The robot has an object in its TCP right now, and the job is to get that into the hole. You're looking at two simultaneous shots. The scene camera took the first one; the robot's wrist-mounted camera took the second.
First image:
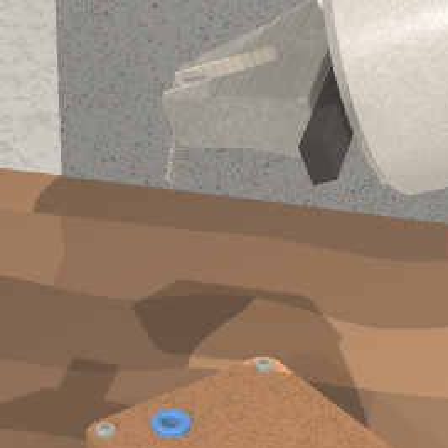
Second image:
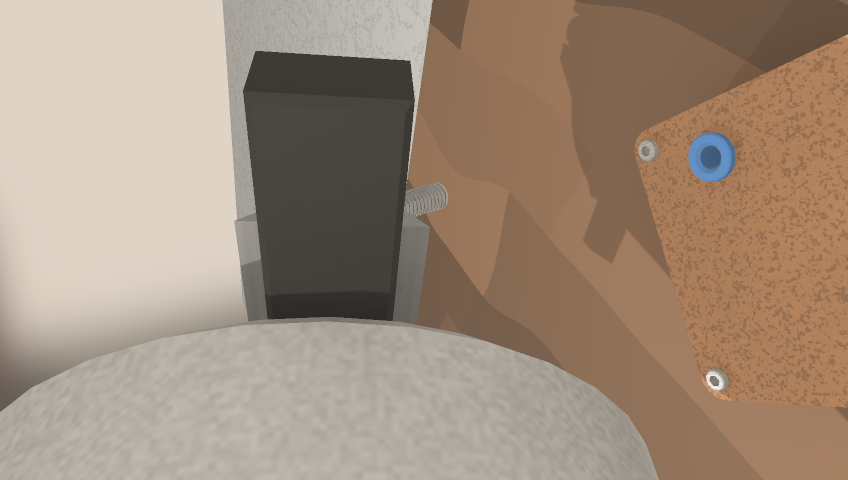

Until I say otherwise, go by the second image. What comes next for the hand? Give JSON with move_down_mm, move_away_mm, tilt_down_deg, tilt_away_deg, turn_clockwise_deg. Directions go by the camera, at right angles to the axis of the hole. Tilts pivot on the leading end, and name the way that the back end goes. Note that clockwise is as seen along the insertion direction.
{"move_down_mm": 3.0, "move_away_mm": 1.1, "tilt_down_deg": -4, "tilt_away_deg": 8, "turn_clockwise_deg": 0}
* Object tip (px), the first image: [174, 179]
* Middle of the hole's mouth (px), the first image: [170, 419]
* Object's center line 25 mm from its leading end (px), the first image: [192, 86]
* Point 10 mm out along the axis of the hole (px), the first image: [171, 391]
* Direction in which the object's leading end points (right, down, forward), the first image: [-0.17, 0.74, 0.65]
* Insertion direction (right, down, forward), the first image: [-0.01, 0.76, 0.65]
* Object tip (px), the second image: [440, 195]
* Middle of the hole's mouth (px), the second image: [708, 157]
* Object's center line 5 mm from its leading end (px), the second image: [418, 201]
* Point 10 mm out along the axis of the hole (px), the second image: [678, 163]
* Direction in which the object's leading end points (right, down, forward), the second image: [0.79, -0.26, 0.56]
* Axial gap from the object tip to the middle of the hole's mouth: 73 mm
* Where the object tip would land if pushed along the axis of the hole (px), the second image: [709, 144]
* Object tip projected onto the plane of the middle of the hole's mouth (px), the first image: [169, 413]
